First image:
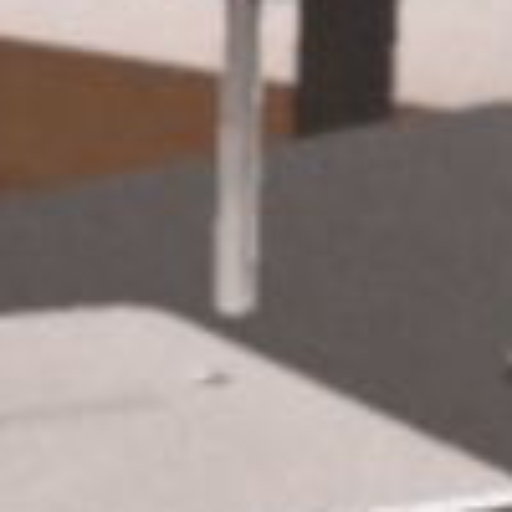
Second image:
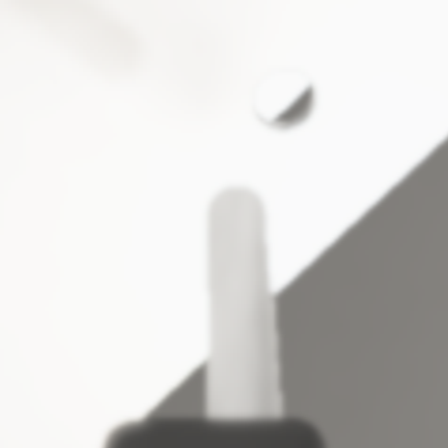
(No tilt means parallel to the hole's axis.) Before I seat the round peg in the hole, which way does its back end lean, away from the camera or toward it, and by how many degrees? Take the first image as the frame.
Toward the camera, by 5 degrees.
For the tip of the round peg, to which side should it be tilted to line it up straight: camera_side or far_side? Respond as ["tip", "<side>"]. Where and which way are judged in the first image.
["tip", "camera_side"]
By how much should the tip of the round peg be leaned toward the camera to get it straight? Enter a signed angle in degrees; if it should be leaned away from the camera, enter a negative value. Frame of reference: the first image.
5°
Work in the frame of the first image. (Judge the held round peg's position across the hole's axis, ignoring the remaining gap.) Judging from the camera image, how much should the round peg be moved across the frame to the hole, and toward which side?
3 mm toward the left
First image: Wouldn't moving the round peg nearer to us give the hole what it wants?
No
